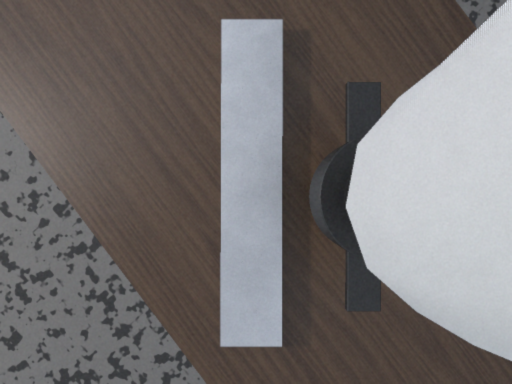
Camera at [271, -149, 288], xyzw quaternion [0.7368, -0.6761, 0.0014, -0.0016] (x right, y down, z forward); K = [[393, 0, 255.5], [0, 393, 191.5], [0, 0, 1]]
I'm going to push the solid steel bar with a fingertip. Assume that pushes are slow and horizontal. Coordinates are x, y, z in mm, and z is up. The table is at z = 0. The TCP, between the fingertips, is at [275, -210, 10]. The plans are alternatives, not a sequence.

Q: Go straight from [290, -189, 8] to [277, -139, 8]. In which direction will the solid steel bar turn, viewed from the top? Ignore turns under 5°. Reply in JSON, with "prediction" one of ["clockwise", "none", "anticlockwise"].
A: {"prediction": "none"}

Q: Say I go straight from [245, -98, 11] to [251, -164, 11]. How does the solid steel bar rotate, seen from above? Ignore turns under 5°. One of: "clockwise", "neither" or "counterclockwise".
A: counterclockwise

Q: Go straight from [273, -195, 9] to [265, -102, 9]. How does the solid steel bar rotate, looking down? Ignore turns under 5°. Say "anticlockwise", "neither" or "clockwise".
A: clockwise

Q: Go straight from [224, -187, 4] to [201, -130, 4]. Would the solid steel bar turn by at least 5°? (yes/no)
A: yes

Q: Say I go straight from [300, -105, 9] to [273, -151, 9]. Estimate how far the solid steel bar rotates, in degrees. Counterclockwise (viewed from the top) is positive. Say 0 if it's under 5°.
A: 0

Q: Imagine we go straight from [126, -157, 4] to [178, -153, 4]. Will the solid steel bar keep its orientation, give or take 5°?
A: Yes

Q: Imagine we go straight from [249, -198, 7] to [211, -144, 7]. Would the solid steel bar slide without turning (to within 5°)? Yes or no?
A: No

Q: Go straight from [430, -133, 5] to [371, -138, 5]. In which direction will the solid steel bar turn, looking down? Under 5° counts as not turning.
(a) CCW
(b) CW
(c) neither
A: c

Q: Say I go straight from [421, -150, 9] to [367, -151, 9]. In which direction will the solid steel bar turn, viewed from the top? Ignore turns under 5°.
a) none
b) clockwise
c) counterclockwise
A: a
